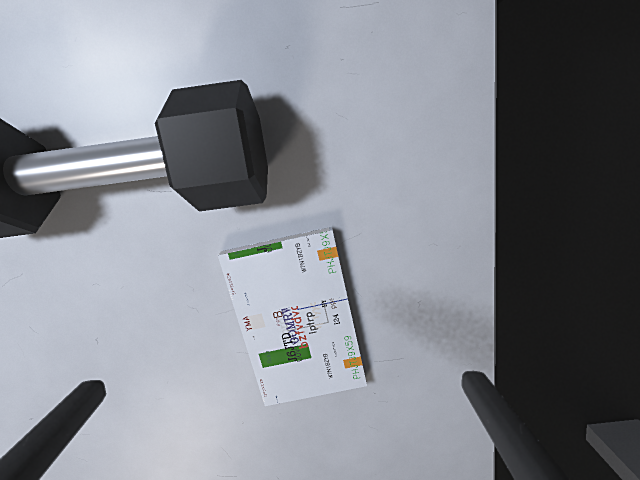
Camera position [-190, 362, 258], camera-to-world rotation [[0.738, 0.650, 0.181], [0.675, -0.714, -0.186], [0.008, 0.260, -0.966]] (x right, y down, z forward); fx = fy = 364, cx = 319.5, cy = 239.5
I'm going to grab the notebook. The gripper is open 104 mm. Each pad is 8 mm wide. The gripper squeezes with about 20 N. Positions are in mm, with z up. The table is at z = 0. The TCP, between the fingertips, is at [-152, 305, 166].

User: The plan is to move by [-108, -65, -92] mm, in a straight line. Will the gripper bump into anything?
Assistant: No

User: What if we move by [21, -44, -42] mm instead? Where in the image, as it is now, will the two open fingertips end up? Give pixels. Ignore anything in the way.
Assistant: [143, 416] and [381, 411]

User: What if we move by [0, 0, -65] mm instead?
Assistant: [183, 297] and [408, 292]
